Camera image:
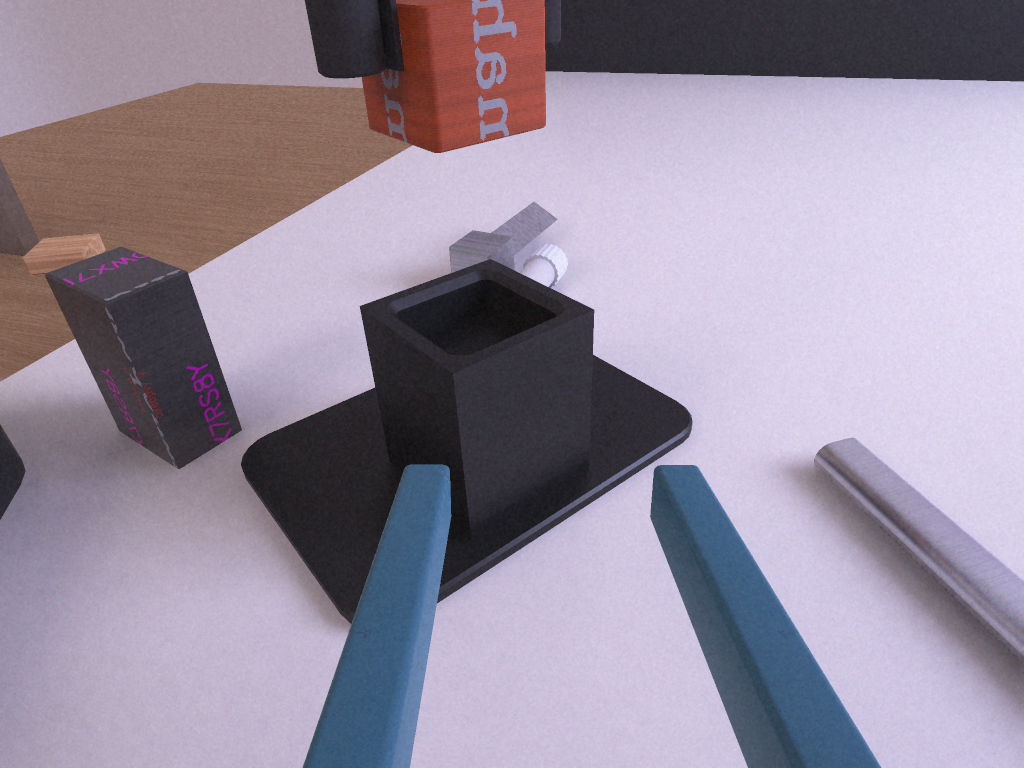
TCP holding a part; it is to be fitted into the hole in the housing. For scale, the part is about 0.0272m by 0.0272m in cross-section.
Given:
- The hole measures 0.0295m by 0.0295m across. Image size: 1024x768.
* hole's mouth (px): x=474, y=307
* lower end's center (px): x=456, y=128
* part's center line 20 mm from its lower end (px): x=447, y=18
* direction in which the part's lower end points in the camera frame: [0.04, 0.82, 0.57]
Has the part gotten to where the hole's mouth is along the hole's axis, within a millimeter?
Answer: no
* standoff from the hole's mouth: 41.3 mm
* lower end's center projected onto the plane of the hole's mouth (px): x=471, y=306
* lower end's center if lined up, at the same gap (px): x=459, y=128
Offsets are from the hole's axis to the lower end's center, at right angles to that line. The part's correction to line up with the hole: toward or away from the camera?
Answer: Toward
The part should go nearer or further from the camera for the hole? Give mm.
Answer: Nearer, 0.9 mm.
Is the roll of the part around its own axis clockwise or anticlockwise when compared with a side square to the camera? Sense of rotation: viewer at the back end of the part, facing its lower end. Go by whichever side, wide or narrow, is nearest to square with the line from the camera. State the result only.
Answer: anticlockwise
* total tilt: 0°
